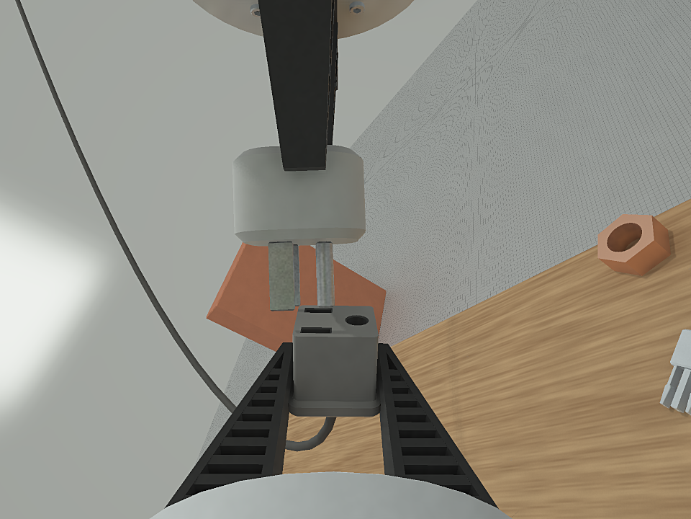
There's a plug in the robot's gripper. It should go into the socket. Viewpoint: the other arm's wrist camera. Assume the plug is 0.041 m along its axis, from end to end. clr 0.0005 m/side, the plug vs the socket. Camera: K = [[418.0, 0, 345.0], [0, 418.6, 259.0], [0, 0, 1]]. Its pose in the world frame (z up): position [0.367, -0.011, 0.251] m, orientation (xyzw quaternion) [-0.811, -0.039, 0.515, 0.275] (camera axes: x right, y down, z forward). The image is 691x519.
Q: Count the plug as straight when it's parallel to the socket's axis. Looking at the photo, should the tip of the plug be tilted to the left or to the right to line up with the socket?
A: To the left.
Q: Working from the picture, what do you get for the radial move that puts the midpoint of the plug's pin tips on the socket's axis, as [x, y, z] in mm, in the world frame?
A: [4.0, 2.8, -7.1]
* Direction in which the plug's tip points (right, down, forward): [0.03, 1.00, -0.03]
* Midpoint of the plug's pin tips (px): (304,307)
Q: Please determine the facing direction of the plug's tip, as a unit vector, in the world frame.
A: [-0.18, -0.84, -0.50]
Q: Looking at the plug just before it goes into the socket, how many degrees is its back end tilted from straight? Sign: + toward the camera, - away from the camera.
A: -19°
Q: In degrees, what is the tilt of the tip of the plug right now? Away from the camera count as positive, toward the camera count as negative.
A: -19°
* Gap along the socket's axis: 3 mm
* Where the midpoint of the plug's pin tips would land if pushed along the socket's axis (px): (305,319)
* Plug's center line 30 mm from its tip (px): (301,199)
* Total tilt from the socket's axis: 19 degrees
